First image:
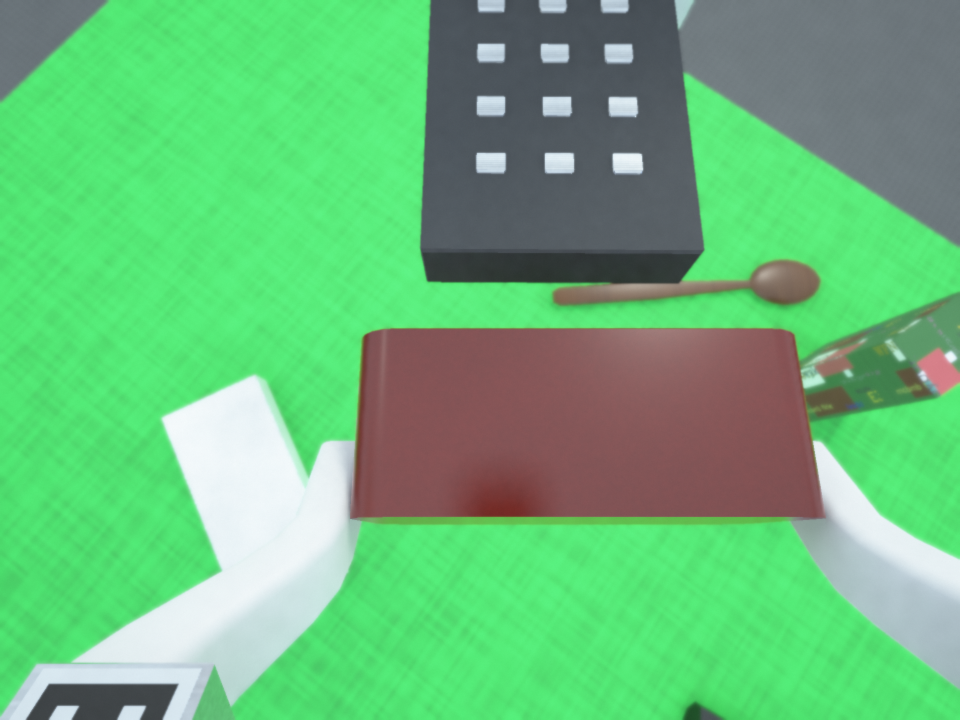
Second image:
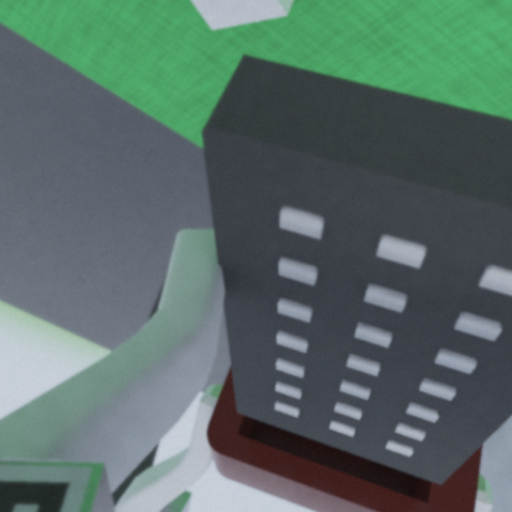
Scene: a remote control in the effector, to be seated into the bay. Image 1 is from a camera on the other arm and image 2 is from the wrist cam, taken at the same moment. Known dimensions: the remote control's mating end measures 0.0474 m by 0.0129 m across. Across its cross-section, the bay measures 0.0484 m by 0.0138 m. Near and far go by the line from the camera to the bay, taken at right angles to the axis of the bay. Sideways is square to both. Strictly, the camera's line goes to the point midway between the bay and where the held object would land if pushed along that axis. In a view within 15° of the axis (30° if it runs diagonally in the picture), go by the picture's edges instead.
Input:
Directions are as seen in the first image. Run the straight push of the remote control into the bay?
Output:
Yes. It's lined up and straight, so guide it straight in.
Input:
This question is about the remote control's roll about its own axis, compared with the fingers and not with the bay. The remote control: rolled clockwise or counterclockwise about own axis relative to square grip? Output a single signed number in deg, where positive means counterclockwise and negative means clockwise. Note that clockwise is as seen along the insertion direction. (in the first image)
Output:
-17
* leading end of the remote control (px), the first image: (557, 269)
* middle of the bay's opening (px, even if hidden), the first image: (561, 353)
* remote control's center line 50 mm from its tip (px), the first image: (549, 44)
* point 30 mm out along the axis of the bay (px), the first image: (554, 198)
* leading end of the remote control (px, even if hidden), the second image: (343, 419)
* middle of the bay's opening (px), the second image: (337, 439)
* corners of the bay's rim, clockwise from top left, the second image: (255, 382), (437, 444), (428, 503), (237, 434)
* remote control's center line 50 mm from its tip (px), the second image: (370, 333)
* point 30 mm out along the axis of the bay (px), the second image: (348, 401)
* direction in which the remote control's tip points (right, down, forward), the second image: [-0.02, 0.62, 0.78]
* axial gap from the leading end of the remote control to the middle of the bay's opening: 15.8 mm
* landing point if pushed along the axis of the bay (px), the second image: (337, 438)
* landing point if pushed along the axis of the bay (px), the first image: (561, 354)
